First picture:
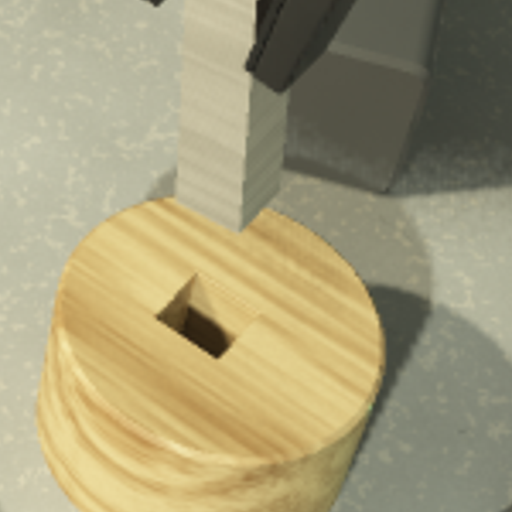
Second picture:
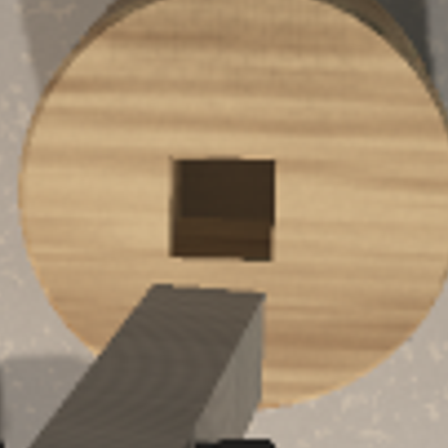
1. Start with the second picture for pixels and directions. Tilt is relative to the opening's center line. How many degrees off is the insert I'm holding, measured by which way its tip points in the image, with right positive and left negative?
8°
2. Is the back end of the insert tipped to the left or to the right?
left
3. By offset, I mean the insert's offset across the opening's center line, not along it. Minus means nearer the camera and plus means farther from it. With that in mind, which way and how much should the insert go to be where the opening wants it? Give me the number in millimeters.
-3.7 mm
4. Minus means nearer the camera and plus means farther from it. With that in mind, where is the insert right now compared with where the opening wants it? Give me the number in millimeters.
+3.7 mm
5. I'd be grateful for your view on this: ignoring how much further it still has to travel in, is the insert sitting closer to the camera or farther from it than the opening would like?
farther
